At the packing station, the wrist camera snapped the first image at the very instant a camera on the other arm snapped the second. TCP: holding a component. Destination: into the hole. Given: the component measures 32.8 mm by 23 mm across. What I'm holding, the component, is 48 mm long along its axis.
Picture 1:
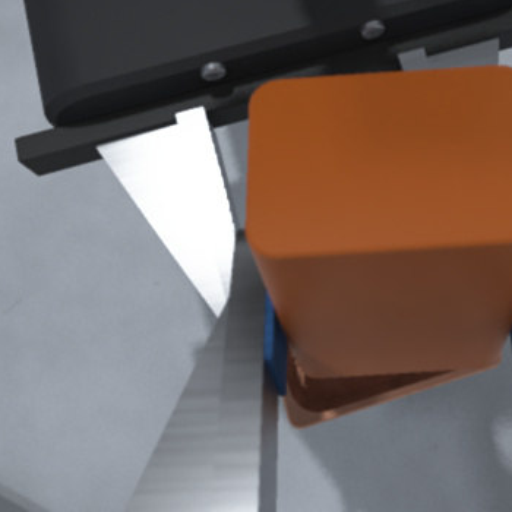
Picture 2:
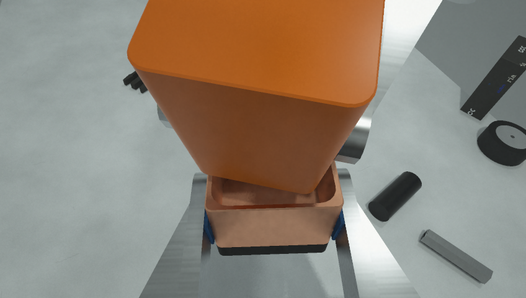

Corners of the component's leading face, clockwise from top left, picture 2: [217, 99], [326, 119], [315, 196], [195, 172]
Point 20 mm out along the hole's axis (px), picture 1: [384, 310]
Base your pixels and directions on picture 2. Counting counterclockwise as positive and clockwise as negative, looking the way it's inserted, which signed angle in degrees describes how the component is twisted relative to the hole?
-14°
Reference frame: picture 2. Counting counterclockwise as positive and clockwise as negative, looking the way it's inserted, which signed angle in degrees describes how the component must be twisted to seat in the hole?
14°
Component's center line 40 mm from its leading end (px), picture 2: [261, 52]
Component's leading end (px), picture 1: [394, 304]
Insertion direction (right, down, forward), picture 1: [-0.04, 0.23, 0.97]
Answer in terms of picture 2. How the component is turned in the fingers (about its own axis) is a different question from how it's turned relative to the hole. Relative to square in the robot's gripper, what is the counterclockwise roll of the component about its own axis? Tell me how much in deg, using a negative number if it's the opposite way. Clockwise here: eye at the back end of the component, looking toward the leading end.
0
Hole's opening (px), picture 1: [375, 314]
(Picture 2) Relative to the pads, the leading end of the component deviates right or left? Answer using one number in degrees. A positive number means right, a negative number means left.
-1
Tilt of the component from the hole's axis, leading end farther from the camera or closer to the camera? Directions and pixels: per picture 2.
Farther
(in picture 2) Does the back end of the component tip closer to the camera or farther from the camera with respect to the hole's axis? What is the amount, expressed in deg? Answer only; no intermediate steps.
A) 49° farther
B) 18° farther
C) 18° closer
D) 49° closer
C
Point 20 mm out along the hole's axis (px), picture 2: [273, 120]
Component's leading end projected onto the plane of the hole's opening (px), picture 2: [263, 167]
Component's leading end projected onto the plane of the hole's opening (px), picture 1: [389, 306]
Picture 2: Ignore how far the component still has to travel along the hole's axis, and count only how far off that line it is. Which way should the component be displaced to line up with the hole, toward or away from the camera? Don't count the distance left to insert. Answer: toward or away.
away
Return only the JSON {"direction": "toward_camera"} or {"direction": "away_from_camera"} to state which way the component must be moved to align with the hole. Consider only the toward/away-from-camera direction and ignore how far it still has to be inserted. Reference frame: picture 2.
{"direction": "away_from_camera"}
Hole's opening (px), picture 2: [272, 166]
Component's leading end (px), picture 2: [263, 145]
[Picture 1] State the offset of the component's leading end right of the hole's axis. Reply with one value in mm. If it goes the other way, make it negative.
+2
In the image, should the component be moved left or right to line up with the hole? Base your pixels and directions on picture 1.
Left
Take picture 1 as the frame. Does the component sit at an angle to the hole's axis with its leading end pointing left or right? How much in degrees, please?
Right, 5°
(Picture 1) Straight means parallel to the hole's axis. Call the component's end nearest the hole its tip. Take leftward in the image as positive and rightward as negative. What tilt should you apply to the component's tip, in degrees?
5°
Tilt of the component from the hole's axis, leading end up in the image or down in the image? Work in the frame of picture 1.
Down
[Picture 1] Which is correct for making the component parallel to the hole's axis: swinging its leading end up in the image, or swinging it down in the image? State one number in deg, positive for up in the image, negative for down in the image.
+18
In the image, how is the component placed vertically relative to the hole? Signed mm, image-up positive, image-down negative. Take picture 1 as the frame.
+1 mm
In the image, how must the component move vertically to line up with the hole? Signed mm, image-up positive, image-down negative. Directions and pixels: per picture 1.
-1 mm
